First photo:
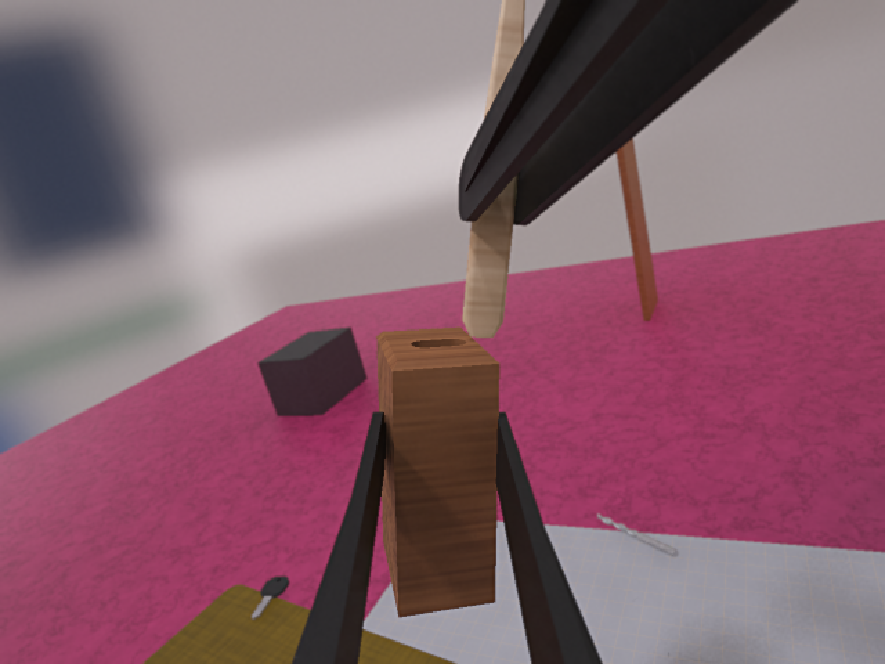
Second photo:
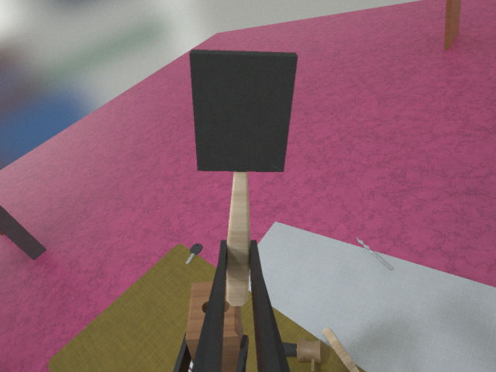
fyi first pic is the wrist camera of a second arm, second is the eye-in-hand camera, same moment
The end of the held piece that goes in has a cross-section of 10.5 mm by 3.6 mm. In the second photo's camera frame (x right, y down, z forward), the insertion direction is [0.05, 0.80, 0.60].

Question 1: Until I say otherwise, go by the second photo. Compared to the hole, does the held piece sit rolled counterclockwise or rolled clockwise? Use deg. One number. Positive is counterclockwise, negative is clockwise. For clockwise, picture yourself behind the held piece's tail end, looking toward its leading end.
-1
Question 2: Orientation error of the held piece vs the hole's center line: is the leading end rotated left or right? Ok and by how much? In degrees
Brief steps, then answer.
Leading end at [237, 304]
50 mm back along its center line: [239, 233]
If it were straight, that would be at [228, 233]
The difference has a component of 10.5 px right
At about 2.45 px/mm, that's 10.5 / 2.45 = 4.3 mm
Its tail end leans asin(4.3 / 50) = 5° that way, so its leading end points left
Final answer: 5° left
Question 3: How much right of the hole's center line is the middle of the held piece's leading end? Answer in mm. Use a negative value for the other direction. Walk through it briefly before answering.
Leading end at [237, 304], hole at [215, 306]
Gap along the axis ≈ 1.1 mm
Pushed straight in, it lands at [237, 305]
Its miss has a component of 21.7 px right
Scale that way ≈ 2.01 px/mm
Offset = 21.7 / 2.01 = 10.8 mm
Final answer: 10.8
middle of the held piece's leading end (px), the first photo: [481, 336]
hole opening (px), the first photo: [438, 343]
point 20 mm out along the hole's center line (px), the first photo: [438, 262]
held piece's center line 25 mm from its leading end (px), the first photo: [491, 236]
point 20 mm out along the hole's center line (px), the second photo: [210, 282]
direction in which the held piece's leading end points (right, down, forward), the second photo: [-0.04, 0.80, 0.60]
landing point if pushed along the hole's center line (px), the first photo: [481, 340]
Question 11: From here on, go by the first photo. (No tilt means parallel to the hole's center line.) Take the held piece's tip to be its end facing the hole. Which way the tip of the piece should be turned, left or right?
It should be turned to the right.
